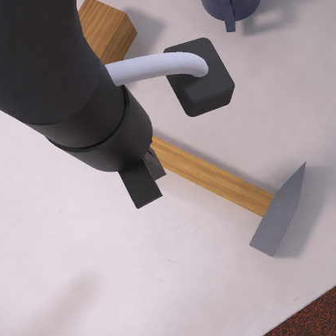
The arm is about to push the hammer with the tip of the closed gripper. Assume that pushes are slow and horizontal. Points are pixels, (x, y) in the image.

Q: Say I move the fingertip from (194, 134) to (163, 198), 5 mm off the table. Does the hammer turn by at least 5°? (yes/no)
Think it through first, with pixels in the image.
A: In the image, it goes mostly down.
The center of mass is at (270, 210).
The push's line passes left of the center of mass.
Pushing down, left of the center of mass, turns it counterclockwise.
Answer: yes
